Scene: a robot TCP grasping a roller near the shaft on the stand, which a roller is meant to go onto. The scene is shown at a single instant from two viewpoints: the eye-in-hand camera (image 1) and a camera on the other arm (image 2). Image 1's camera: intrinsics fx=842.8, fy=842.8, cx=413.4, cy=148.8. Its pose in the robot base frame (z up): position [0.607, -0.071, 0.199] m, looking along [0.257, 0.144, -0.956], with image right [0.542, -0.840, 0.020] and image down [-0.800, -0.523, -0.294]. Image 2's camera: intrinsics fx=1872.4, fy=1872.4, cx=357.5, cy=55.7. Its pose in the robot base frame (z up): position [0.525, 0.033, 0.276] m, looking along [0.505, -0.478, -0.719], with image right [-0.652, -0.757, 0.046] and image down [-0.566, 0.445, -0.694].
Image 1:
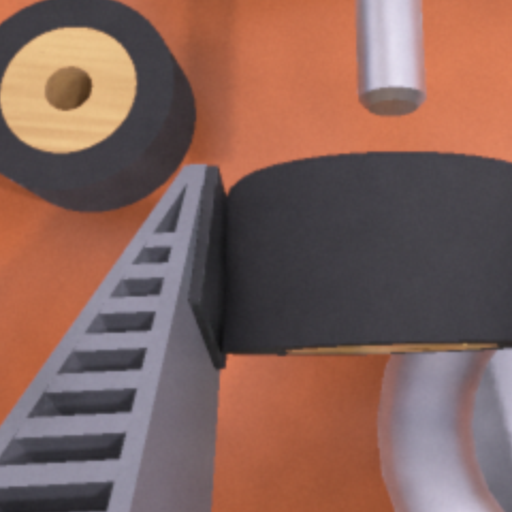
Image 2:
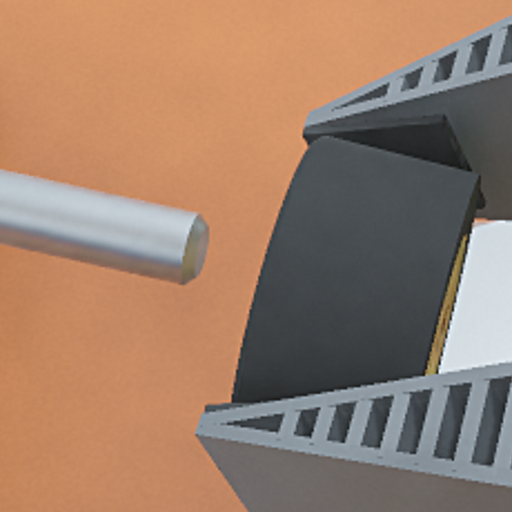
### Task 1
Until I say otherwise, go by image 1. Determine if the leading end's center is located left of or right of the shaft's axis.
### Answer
Left
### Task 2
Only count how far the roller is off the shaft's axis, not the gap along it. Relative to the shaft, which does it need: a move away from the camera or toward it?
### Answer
toward
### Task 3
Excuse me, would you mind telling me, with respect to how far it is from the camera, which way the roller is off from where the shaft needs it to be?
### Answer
Too far from the camera
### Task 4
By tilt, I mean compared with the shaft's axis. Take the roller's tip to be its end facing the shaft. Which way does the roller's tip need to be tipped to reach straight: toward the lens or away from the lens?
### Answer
Away from the lens, by 2°.
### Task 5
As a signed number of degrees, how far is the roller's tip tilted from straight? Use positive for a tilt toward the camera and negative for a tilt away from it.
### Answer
+2°
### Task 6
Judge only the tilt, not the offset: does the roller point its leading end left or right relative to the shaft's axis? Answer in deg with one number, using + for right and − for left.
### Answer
+1
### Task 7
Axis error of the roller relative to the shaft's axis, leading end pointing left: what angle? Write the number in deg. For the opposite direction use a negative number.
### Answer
-1
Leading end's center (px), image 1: (389, 190)
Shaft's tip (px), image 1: (392, 108)
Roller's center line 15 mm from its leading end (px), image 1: (391, 306)
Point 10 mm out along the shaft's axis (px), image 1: (396, 182)
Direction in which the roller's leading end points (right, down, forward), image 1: [-0.03, -0.96, 0.26]
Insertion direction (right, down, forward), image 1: [-0.05, -0.95, 0.29]
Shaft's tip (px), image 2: (202, 251)
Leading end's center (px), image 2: (276, 299)
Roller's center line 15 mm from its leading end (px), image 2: (396, 330)
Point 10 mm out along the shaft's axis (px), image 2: (281, 269)
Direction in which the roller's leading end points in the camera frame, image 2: [-0.96, -0.24, 0.12]
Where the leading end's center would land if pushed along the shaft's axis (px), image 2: (200, 282)
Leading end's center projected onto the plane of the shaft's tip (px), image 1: (386, 120)
